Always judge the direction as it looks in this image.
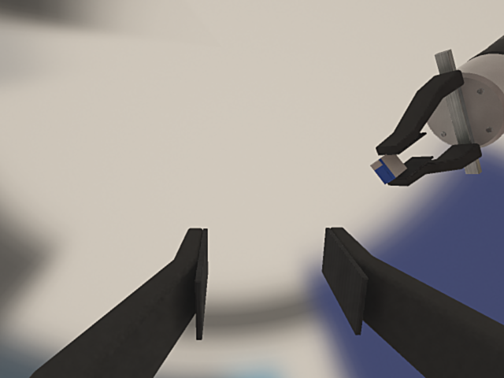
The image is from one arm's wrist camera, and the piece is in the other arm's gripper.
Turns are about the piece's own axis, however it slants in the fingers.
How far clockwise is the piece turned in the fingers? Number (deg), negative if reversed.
-25.4
